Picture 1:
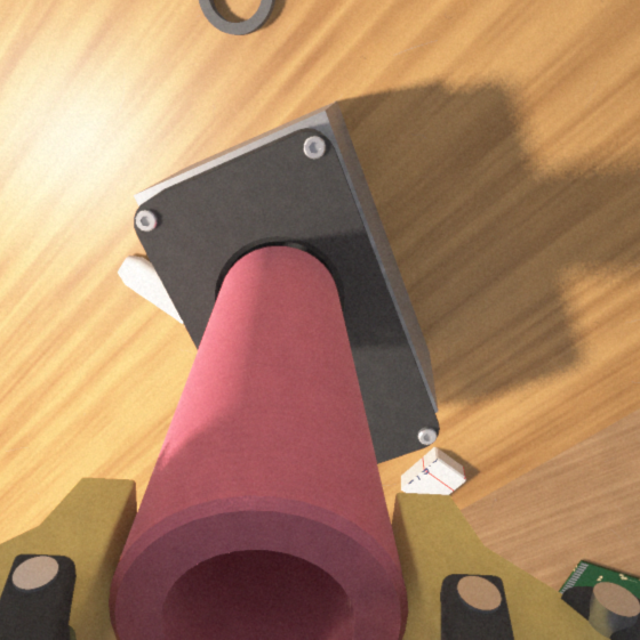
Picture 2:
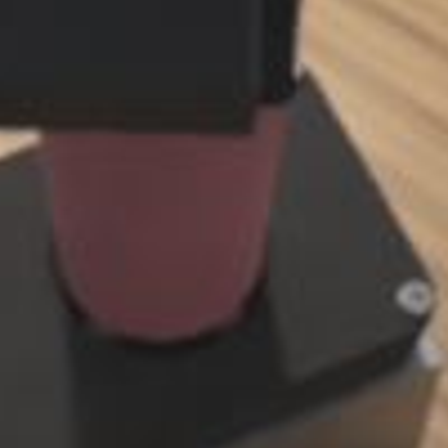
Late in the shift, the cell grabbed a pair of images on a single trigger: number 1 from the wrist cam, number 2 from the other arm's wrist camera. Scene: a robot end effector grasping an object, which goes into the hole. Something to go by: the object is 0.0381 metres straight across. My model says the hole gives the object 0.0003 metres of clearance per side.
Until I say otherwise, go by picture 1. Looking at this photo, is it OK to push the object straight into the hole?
Yes. It's lined up and straight, so push it straight in.
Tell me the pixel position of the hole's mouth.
(279,300)
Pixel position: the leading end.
(279,303)
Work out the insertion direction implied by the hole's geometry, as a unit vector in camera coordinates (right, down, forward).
[0.01, -0.35, 0.94]
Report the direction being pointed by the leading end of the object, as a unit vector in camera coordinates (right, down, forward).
[0.01, -0.36, 0.93]
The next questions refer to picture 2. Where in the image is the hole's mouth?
(159,254)
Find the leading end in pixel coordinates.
(160,245)
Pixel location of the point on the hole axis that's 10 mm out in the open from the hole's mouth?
(160,230)
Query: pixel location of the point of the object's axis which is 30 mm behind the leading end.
(159,167)
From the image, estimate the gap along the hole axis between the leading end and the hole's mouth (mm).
3.6 mm
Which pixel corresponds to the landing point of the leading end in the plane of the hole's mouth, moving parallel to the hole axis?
(160,253)
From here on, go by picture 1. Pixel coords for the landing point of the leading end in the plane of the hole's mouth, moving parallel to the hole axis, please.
(279,300)
